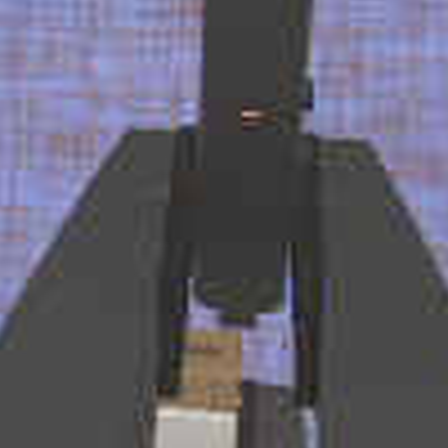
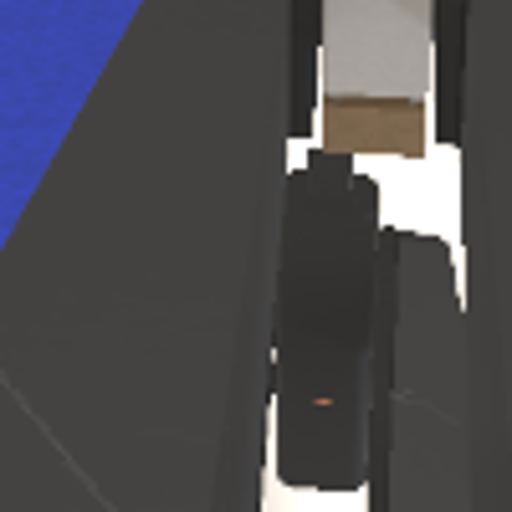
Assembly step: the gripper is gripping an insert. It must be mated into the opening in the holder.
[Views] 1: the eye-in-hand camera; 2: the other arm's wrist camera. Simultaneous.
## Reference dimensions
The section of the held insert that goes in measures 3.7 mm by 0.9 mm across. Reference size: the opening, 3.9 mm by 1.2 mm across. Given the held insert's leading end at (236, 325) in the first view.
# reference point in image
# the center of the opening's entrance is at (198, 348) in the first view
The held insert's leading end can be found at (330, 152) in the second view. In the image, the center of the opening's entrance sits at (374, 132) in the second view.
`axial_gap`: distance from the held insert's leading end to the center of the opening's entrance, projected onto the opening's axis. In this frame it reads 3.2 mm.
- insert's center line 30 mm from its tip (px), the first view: (252, 86)
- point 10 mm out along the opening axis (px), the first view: (199, 277)
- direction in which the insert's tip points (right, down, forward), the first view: [0.00, 0.81, 0.59]
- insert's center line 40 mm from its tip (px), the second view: (321, 454)
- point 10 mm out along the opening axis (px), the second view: (371, 216)
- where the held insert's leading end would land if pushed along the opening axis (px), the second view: (330, 124)
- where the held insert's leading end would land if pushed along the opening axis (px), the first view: (235, 347)
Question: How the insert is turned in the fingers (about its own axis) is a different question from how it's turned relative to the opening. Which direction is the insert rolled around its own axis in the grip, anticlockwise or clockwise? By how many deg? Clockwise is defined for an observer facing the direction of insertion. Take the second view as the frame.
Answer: Unclear from this view: probably between 8 degrees clockwise and 23 degrees anticlockwise. A closer look or another angle would help.
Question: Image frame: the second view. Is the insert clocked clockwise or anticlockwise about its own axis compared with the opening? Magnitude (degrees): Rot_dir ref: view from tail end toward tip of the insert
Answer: Hard to tell from this view: probably between 22 degrees clockwise and 10 degrees anticlockwise. A closer look or another angle would help.
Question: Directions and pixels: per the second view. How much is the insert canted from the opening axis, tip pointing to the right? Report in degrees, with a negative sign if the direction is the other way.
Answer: 1
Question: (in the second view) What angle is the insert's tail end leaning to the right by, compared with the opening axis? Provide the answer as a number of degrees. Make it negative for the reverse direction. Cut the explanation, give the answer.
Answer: -1
